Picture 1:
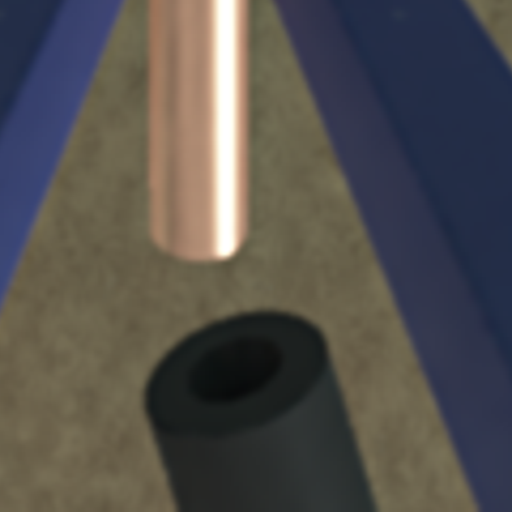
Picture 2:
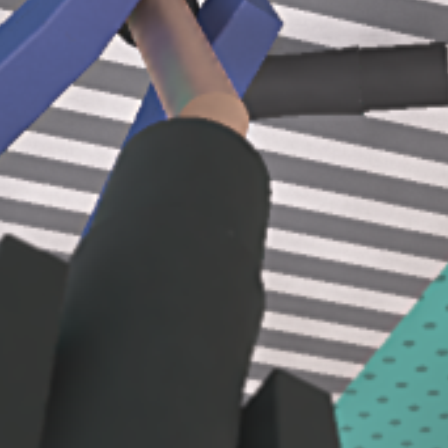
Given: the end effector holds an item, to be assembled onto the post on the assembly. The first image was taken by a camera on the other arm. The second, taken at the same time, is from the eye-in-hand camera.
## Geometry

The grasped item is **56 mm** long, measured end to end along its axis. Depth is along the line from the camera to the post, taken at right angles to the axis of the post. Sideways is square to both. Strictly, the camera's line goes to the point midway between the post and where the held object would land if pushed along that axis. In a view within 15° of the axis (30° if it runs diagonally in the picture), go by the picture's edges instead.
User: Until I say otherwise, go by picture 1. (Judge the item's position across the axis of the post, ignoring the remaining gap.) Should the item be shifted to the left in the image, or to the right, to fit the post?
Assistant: It should be shifted to the left.
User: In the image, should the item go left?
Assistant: Yes
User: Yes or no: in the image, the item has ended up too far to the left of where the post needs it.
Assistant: No
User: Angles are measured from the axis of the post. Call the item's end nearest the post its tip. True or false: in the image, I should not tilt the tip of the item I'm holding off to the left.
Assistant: True
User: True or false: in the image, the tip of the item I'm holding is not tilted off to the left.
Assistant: False
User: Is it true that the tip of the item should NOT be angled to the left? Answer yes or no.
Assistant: yes
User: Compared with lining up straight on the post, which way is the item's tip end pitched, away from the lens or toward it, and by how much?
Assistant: Away from the lens, 7.8°
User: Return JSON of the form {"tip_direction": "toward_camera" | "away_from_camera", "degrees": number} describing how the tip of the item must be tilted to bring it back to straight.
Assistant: {"tip_direction": "toward_camera", "degrees": 7.8}
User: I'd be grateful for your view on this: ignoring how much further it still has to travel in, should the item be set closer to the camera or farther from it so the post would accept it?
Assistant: farther
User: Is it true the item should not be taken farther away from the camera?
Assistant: No
